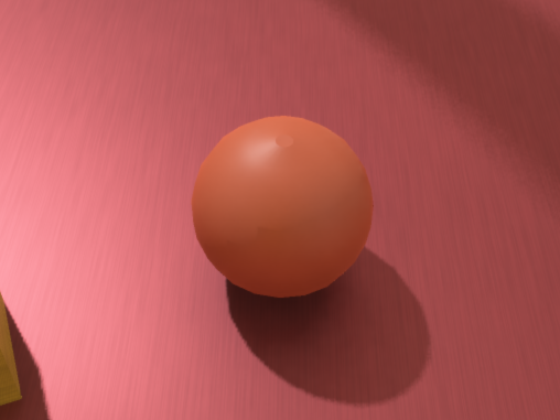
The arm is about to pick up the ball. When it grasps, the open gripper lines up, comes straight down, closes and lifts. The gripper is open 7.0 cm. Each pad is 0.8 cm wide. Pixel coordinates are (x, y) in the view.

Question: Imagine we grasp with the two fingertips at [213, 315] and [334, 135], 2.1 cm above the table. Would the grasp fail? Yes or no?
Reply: No
